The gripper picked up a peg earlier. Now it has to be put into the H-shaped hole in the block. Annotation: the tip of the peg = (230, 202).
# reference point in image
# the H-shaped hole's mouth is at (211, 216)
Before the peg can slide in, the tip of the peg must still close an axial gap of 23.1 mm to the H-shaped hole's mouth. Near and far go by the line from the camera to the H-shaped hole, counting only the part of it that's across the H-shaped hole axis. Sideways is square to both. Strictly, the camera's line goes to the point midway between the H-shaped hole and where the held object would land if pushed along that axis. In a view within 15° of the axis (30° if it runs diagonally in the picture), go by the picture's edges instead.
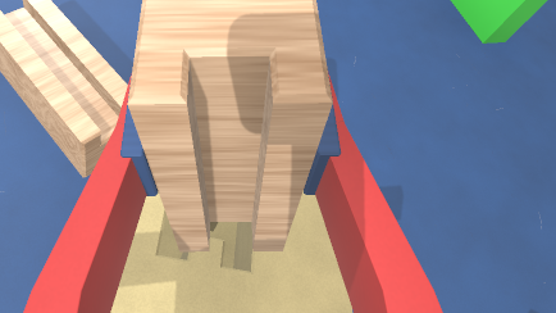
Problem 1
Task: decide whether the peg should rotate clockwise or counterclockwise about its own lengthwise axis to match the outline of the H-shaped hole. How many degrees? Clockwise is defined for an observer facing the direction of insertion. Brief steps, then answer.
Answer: Across its leading end, its midline runs from (185, 202) to (275, 202)
Matched to the H-shaped hole, that would run from (186, 197) to (275, 207)
So it's rolled about 7° counterclockwise
Answer: Clockwise, 7°
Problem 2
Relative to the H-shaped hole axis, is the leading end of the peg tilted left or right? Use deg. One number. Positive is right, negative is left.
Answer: 10
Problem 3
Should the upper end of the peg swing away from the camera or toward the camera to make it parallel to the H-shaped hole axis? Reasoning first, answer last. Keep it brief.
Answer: Leading end at (230, 202)
50 mm back along its center line: (230, 143)
If it were straight, that would be at (267, 137)
The difference has a component of 20.8 px toward the camera
At about 2.76 px/mm, that's 20.8 / 2.76 = 7.5 mm
Its upper end leans asin(7.5 / 50) = 9° that way, so its leading end points away from the camera
Answer: Away
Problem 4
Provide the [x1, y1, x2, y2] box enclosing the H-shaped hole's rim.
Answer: [159, 170, 257, 269]
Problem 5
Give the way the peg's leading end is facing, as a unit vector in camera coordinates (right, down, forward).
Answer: [0.02, 0.57, 0.82]
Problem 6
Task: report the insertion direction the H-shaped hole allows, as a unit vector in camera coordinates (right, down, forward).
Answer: [-0.21, 0.61, 0.77]
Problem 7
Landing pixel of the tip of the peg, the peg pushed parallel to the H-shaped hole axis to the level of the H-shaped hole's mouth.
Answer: (218, 224)
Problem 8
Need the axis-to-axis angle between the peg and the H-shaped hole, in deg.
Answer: 13°
